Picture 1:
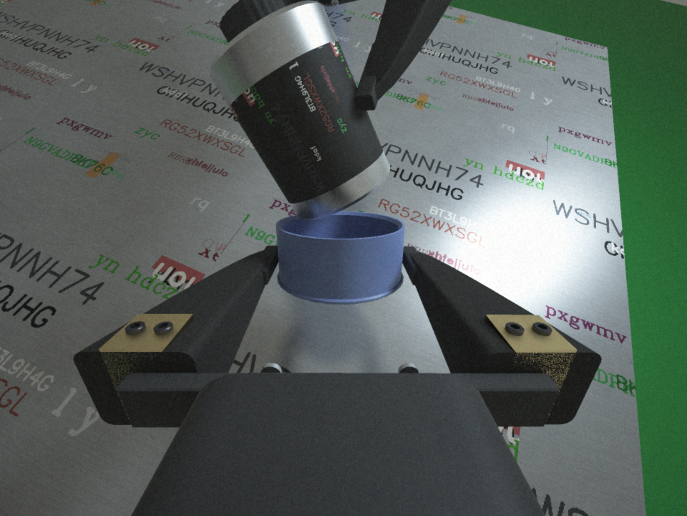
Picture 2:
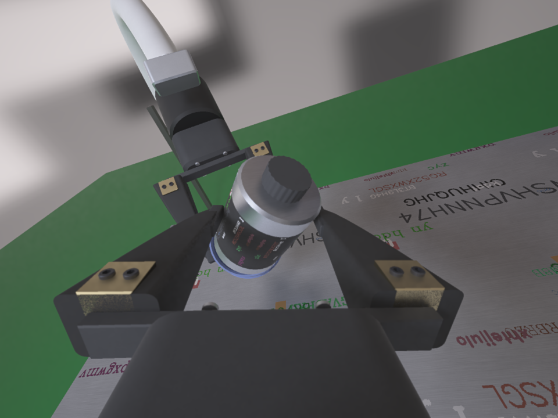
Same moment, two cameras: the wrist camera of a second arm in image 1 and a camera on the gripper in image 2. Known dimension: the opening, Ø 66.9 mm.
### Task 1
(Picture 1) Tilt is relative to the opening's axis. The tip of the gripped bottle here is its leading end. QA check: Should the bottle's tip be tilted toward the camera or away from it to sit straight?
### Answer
The tip should be tilted 10.4° toward the camera.
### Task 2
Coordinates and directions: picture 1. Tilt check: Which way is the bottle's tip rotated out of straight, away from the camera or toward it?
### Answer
The tip is rotated 10.4° away from the camera.
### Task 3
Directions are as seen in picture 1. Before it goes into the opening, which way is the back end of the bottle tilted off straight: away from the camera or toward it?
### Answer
The back end is tilted 10.4° toward the camera.
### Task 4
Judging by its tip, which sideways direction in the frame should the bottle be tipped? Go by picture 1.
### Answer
Left
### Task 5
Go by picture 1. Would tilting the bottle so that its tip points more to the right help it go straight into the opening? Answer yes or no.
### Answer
no
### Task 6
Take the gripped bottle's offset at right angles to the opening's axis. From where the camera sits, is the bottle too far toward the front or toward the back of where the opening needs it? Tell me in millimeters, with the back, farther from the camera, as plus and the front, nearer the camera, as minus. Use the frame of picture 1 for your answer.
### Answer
+7.9 mm
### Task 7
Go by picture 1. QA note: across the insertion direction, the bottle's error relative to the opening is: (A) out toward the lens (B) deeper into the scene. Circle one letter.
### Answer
B
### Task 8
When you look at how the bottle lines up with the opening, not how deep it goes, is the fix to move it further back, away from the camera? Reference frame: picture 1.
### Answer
No
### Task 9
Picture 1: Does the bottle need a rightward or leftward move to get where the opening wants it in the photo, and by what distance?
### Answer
Leftward, 1.4 mm
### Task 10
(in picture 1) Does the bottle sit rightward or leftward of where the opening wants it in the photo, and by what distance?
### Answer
Rightward, 1.4 mm
